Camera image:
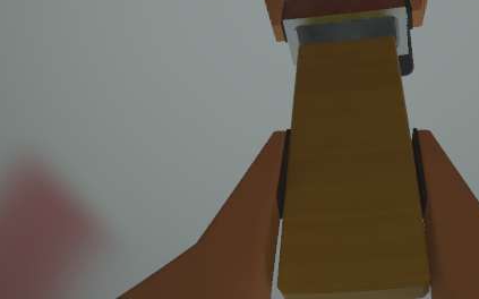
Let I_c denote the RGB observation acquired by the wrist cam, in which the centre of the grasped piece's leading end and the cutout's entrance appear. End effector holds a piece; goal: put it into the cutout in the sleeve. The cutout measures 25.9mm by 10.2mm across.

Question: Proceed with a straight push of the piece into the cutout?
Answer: Yes. It's lined up and straight, so guide it straight in.
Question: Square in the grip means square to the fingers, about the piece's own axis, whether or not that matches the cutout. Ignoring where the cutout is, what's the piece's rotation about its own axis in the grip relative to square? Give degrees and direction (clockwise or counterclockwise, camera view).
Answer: 6° counterclockwise
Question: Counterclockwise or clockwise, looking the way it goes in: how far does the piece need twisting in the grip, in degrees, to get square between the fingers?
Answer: clockwise, 6 degrees
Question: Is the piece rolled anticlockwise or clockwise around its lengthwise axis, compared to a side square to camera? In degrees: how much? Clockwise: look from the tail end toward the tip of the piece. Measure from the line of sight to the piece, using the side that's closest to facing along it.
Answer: anticlockwise, 5 degrees
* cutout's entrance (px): (347, 38)
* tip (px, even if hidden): (347, 50)
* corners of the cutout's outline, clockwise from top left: (295, 27), (395, 17), (397, 47), (301, 57)
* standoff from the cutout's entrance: 0.005 m
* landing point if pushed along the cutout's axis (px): (347, 38)
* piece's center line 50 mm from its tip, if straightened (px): (352, 225)
